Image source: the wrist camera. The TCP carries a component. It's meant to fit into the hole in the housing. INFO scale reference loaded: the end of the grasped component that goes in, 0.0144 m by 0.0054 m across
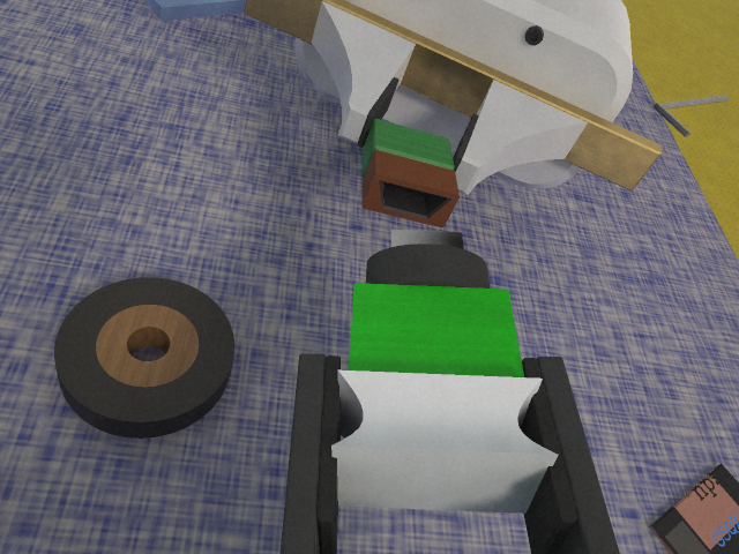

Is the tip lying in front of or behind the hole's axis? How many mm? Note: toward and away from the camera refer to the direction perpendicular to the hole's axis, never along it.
behind, 1 mm
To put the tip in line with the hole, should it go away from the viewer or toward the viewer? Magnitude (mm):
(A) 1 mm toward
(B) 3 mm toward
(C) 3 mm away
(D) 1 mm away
A
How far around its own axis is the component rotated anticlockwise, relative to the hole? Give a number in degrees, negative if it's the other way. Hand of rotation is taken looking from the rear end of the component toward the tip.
+16
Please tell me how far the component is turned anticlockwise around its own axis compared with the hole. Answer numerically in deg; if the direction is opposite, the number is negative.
+16
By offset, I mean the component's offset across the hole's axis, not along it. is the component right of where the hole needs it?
yes
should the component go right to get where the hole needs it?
no
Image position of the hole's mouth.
[410, 201]
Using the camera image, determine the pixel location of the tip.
[425, 239]
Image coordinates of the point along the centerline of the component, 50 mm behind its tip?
[436, 461]
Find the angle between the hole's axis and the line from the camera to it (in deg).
39°
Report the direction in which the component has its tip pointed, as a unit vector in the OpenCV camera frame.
[0.03, -0.70, 0.71]
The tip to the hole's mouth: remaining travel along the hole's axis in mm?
11 mm
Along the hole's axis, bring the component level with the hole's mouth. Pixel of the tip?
[421, 205]
